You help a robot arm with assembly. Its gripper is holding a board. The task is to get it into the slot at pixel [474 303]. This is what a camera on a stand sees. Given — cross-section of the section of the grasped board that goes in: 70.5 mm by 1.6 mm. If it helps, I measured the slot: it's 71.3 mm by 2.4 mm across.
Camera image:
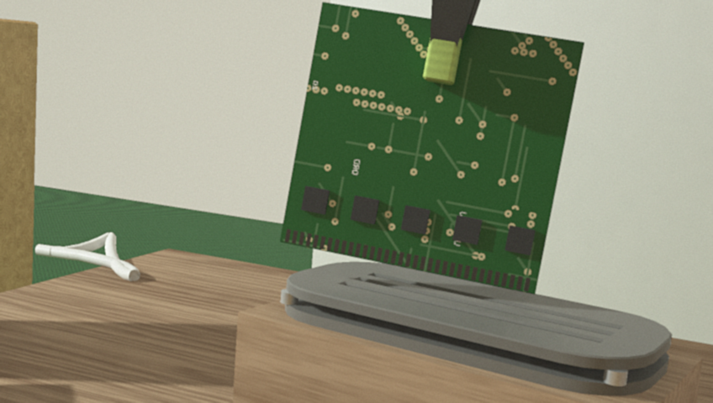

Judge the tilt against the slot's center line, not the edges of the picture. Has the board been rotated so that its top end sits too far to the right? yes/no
yes
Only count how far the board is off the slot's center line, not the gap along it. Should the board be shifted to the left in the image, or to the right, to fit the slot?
It should be shifted to the right.
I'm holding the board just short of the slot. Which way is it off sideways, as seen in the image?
Left.
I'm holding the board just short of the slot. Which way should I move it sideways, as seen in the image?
Right.
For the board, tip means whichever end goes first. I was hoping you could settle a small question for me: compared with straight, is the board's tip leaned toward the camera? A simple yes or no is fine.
Yes
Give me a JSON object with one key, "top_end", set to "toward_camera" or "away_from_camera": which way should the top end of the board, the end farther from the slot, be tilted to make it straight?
{"top_end": "toward_camera"}
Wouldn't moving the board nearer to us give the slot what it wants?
Yes
